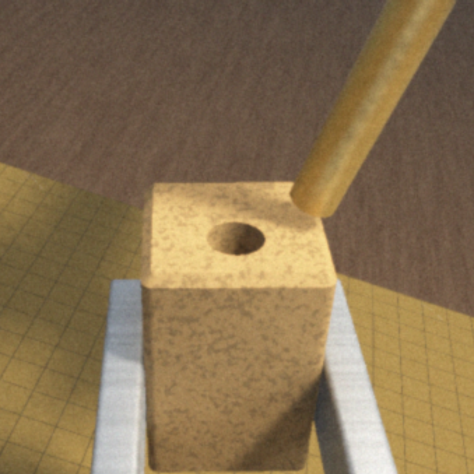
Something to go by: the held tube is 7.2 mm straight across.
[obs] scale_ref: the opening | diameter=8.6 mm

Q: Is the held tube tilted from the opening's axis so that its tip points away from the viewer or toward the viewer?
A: away

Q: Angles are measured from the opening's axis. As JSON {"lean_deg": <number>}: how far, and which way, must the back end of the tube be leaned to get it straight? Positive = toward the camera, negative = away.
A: {"lean_deg": -5}

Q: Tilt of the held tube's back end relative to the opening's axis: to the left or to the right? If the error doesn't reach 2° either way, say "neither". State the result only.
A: right

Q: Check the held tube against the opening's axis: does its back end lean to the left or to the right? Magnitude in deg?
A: 17° right

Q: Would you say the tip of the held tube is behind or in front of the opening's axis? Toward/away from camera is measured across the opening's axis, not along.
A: behind

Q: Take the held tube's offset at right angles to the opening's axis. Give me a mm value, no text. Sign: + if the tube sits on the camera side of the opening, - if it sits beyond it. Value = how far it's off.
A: -6.3

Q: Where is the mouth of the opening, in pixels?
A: (235, 238)

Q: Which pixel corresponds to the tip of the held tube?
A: (312, 200)

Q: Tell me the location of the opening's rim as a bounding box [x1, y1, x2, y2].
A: [206, 222, 265, 255]

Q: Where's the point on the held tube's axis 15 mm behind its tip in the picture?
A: (359, 114)

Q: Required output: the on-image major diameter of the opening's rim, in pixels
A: 59

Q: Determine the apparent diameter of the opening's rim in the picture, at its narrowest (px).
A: 33

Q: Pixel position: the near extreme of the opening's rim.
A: (233, 255)

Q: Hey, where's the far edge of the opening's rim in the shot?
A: (238, 222)

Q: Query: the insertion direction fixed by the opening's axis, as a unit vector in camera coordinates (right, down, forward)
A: [0.00, 0.75, 0.66]

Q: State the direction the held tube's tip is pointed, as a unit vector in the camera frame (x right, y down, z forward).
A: [-0.29, 0.63, 0.72]

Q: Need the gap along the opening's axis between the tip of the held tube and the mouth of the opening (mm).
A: 3.4

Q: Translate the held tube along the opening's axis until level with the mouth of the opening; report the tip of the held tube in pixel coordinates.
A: (309, 220)

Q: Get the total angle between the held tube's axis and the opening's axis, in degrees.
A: 18
